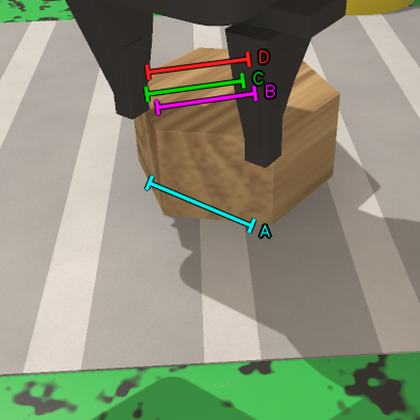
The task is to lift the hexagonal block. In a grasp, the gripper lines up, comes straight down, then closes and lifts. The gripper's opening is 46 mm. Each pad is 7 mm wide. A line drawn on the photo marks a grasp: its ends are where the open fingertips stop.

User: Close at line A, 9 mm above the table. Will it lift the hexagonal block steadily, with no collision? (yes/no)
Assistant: no
